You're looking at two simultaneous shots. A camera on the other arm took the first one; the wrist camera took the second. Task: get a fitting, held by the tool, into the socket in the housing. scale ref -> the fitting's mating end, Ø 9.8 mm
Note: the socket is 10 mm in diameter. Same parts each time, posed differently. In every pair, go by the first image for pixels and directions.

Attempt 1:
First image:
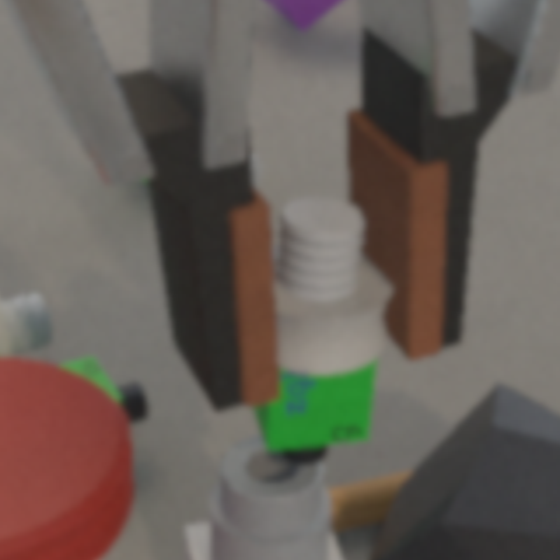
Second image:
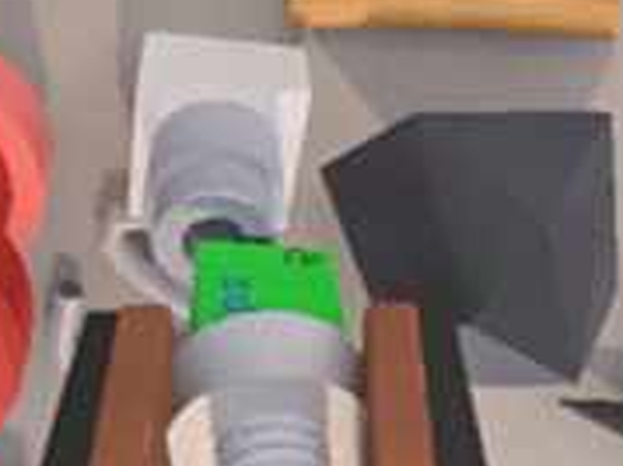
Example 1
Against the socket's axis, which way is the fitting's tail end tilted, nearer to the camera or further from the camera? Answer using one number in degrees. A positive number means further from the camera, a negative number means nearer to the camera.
1

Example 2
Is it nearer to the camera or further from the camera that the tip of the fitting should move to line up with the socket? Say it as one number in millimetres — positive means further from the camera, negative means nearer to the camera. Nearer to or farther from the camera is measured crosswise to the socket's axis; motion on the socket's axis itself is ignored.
-1

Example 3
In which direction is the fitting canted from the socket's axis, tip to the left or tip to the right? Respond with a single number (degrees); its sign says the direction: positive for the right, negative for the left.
-2
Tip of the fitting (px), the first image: x=303, y=450

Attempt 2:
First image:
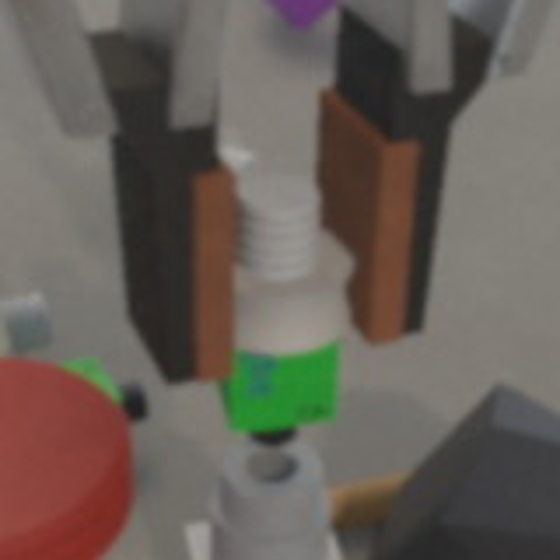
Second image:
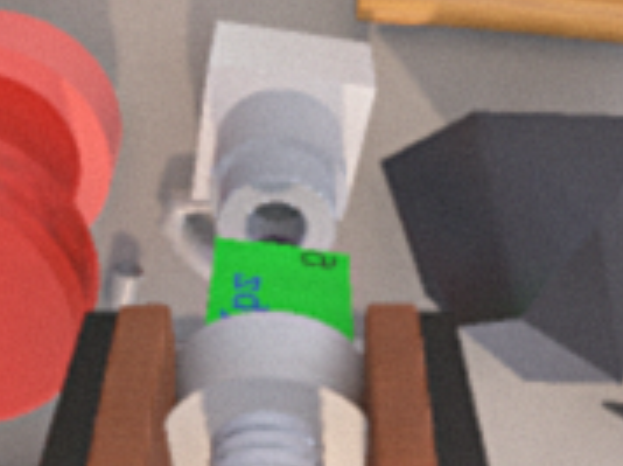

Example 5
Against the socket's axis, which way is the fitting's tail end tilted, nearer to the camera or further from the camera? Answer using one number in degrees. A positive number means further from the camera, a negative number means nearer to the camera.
0

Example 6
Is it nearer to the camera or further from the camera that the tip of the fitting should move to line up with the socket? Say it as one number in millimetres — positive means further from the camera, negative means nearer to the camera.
0

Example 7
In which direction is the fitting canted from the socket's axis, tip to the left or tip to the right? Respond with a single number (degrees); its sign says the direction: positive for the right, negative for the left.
0
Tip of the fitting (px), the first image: x=272, y=432

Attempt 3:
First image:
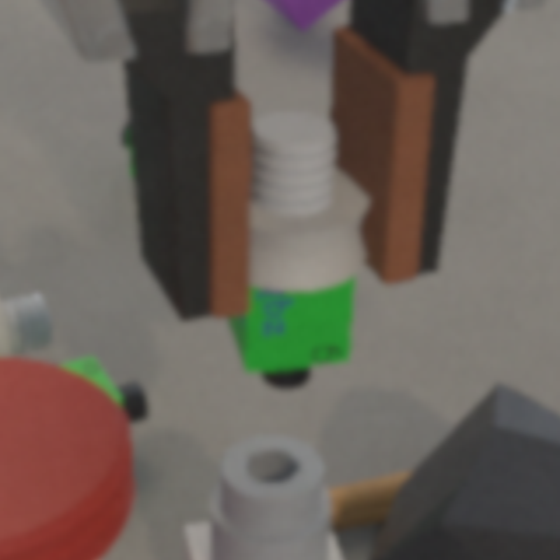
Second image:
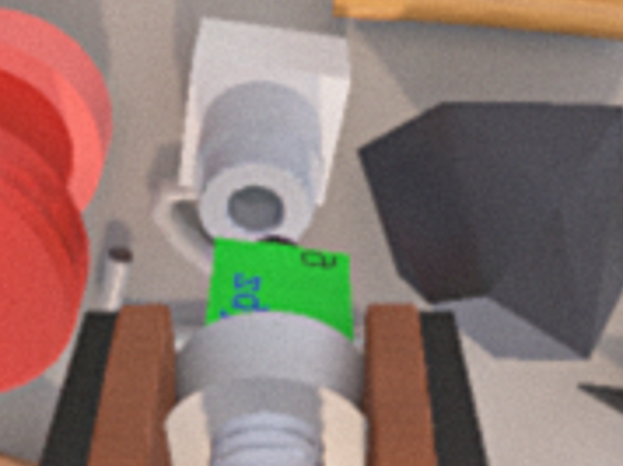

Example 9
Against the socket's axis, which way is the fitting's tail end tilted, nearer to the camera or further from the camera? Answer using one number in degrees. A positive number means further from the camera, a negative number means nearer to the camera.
0

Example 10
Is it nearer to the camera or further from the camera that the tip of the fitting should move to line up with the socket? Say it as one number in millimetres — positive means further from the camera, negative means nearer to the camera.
-5

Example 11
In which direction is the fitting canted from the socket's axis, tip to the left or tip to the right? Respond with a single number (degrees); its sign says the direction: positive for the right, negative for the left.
0
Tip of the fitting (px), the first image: x=285, y=375

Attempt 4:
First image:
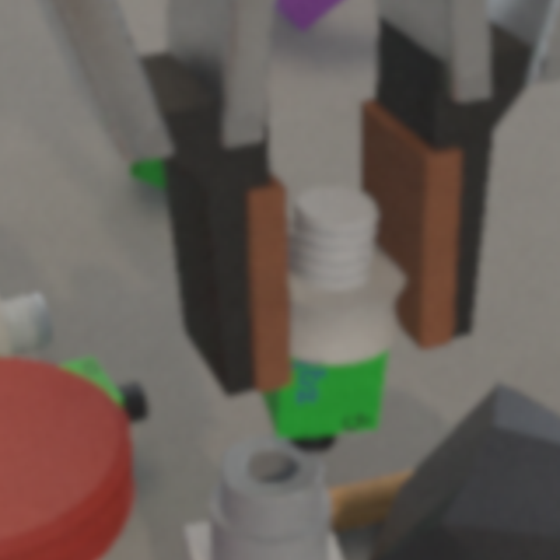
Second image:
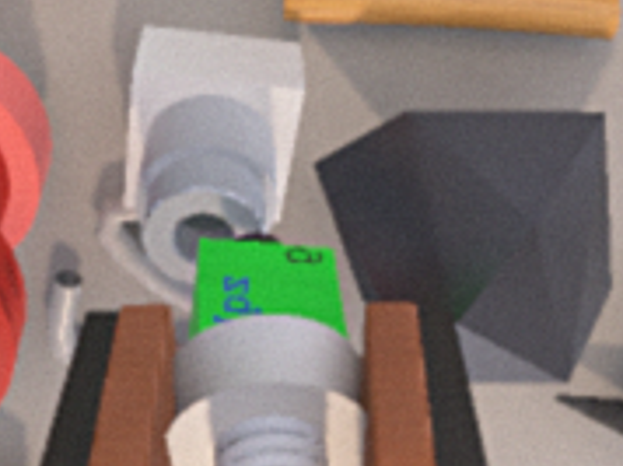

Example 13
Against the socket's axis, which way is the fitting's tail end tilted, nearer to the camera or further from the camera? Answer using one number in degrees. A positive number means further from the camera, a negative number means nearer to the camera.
0

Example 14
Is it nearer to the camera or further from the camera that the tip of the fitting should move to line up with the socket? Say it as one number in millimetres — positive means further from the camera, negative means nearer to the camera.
-3

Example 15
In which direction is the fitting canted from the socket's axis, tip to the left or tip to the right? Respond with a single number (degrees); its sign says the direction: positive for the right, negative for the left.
-3
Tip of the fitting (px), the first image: x=312, y=438

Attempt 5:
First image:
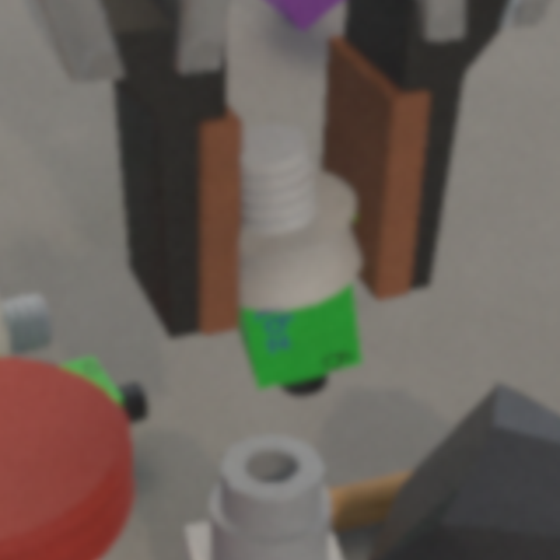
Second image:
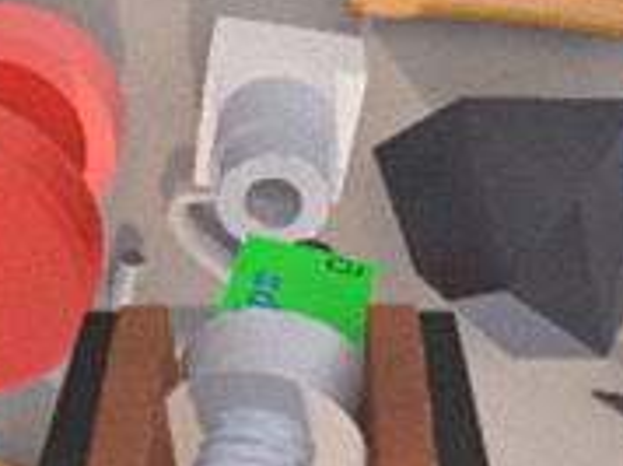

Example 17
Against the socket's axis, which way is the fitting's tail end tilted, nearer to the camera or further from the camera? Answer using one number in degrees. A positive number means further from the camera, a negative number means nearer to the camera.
-5

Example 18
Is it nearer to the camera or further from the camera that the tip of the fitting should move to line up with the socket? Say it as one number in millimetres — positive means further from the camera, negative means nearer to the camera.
-3

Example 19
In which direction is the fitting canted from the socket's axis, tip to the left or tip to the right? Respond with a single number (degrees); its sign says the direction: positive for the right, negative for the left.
9
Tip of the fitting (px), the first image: x=304, y=381

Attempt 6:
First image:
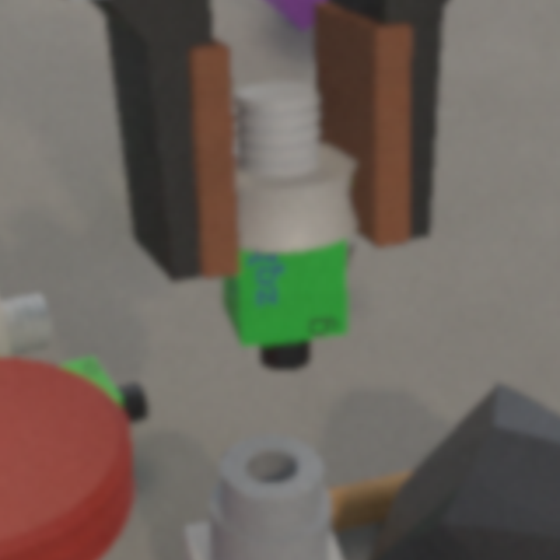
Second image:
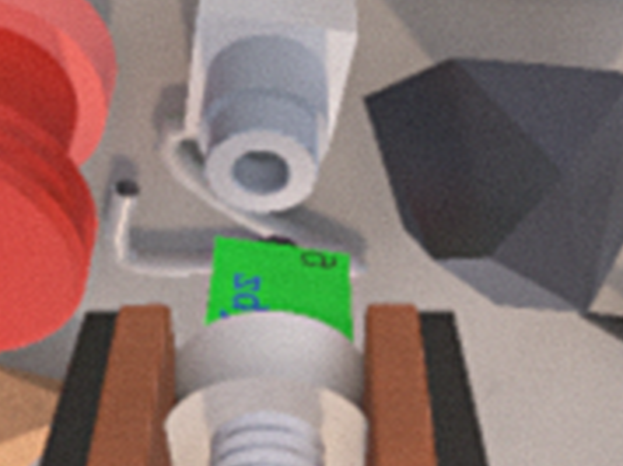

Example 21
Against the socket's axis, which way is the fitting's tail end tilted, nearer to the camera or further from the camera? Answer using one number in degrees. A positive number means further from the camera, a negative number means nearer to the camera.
9

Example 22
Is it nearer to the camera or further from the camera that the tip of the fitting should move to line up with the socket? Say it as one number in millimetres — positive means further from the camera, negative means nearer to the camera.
-3

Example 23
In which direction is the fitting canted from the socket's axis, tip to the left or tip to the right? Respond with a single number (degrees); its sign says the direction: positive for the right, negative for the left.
3
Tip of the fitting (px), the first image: x=285, y=360
